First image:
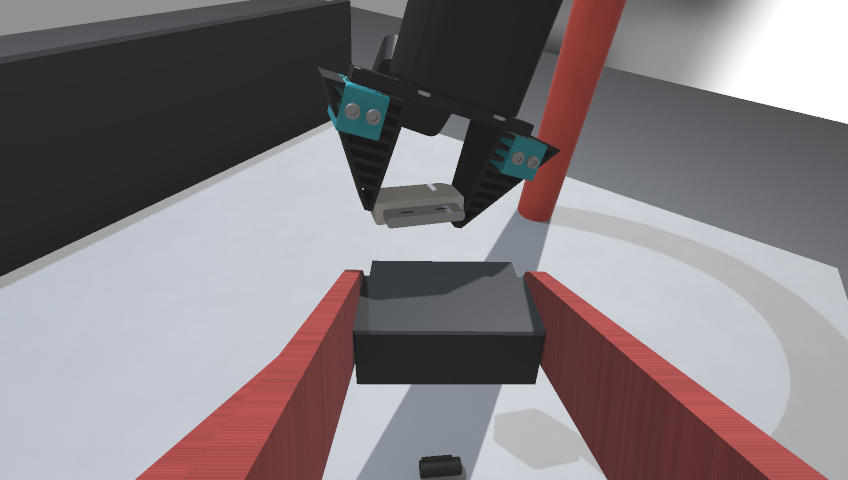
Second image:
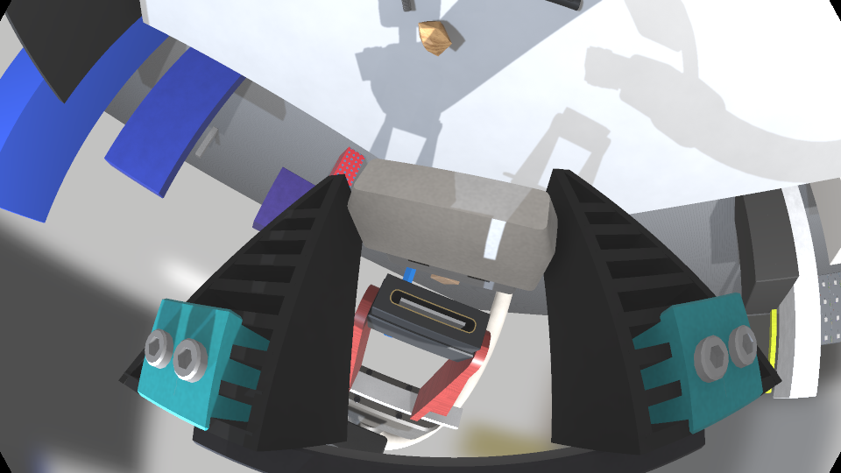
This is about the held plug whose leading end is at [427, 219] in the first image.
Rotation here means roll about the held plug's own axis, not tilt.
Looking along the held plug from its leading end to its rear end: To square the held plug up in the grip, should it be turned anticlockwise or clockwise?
clockwise
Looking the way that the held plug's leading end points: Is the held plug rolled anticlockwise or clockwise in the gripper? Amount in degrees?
18 degrees clockwise
